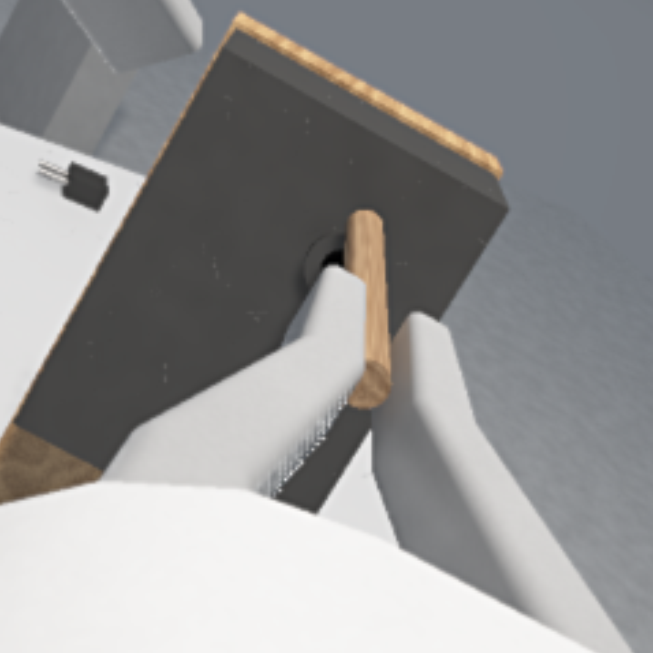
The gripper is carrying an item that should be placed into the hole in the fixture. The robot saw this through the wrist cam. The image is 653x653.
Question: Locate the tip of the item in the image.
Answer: (364, 227)
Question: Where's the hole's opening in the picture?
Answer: (341, 269)
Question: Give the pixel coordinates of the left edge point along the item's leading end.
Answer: (345, 227)
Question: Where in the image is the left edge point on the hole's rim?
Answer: (320, 269)
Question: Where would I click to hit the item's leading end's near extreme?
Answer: (364, 210)
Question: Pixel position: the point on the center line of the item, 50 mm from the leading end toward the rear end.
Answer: (364, 332)
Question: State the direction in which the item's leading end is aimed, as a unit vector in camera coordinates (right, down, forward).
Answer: [0.02, -0.21, 0.98]
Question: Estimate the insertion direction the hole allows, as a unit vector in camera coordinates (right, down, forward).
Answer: [0.02, -0.21, 0.98]
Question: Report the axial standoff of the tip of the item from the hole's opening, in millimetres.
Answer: 2 mm
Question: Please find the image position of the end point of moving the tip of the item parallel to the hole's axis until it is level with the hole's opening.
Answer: (364, 224)
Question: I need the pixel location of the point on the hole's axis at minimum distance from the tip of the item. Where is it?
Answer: (341, 273)
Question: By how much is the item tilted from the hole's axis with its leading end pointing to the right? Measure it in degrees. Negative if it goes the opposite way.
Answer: 0.0
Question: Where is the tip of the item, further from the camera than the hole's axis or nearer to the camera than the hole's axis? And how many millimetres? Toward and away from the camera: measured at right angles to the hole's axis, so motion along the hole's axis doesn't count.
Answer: Nearer, 9 mm
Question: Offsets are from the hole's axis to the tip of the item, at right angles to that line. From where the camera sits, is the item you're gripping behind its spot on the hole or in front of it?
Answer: In front
